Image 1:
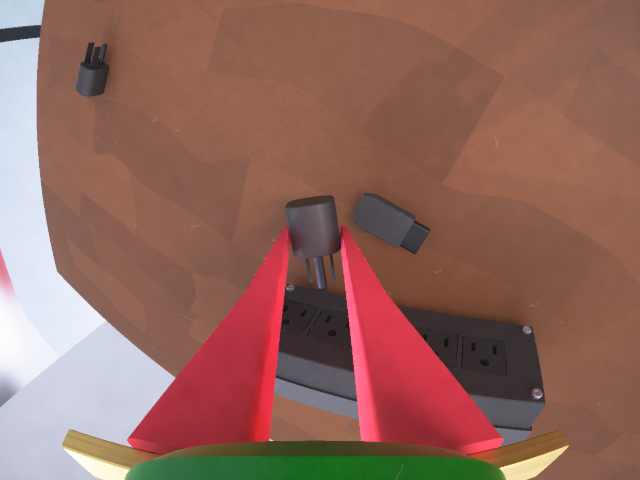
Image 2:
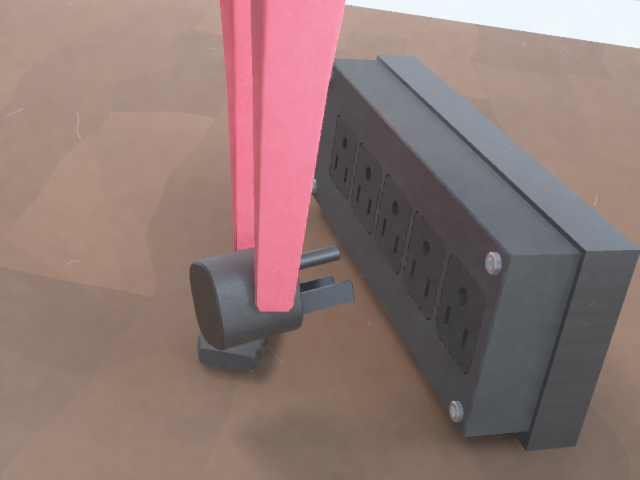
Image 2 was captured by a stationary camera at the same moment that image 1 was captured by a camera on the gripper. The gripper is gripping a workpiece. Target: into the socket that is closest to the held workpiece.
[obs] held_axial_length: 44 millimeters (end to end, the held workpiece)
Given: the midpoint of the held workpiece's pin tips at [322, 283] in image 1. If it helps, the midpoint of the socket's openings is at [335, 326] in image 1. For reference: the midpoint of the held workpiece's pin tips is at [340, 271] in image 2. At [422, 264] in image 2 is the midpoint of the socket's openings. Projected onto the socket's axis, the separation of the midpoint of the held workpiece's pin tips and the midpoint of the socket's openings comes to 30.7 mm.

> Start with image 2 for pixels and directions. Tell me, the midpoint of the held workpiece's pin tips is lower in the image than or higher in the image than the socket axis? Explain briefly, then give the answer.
Tip at [340, 271], socket at [422, 264]
Gap along the axis ≈ 30.7 mm
Pushed straight in, it lands at [431, 268]
Its miss has a component of 3.6 px toward the bottom of the picture
Scale that way ≈ 3.11 px/mm
Offset = 3.6 / 3.11 = 1.2 mm
So: lower
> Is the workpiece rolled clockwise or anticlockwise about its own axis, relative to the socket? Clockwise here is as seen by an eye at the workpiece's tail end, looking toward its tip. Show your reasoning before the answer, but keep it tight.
Across its tip, its midline runs from [336, 245] to [344, 296]
Matched to the socket, that would run from [341, 248] to [339, 293]
So it's rolled about 22° anticlockwise
So: anticlockwise
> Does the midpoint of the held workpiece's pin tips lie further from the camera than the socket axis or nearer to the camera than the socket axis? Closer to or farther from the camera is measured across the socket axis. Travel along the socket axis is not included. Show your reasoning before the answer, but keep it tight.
Image 2: tip at [340, 271], socket at [422, 264]
Image 1: tip at [322, 283], socket at [335, 326]
Let g be the gap along the axis, d the offset away from image 2's camera, and s the offset downward in image 2
s ≈ 1.1 mm
In image 2 it looks 25.2 mm out along the axis: 0.91 g + 0.41 d = 25.2
In image 1 it looks -7.0 mm across the axis (right is positive): 0.98 d - 0.2 s = -7.0
Solving: g = 30.8 mm, d = -6.9 mm
So: nearer
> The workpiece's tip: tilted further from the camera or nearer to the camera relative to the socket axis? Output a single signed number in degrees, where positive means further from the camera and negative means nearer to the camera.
6
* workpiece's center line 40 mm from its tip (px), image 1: [311, 209]
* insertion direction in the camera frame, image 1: [0.03, 0.90, 0.43]
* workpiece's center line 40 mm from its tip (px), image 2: [219, 302]
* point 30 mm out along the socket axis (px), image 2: [335, 267]
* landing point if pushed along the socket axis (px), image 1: [323, 326]
